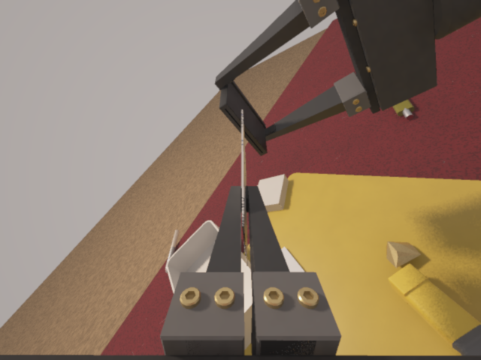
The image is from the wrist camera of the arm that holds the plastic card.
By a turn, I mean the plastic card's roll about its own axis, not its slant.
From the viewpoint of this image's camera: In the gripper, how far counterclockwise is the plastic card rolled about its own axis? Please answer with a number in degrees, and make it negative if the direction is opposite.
3

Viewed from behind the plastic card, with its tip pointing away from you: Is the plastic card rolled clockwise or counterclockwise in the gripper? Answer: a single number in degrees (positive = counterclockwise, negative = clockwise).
3

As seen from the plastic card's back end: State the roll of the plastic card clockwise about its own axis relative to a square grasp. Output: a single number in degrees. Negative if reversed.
-3

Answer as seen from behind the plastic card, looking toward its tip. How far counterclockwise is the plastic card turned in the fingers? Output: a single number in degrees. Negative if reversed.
3
